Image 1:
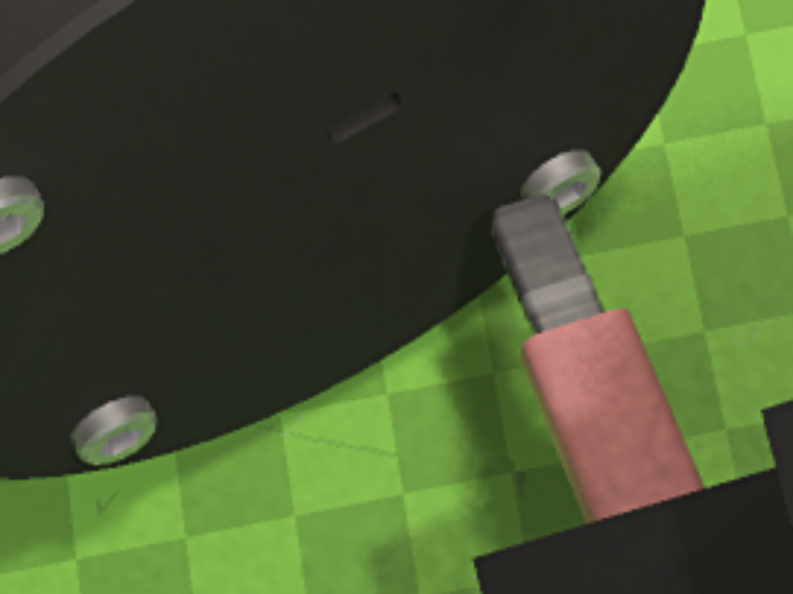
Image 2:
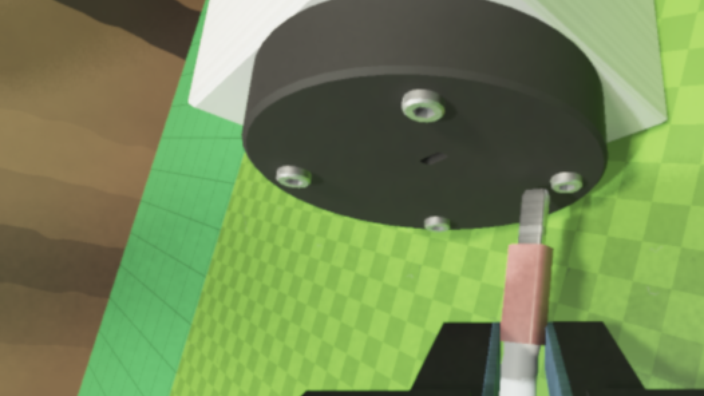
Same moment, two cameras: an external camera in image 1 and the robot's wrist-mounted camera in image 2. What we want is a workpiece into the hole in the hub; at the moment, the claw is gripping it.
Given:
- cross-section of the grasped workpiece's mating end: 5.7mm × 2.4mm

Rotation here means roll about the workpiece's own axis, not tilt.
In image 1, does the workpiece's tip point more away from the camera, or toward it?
away
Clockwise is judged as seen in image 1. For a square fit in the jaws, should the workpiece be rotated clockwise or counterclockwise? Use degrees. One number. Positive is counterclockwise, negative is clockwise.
-31
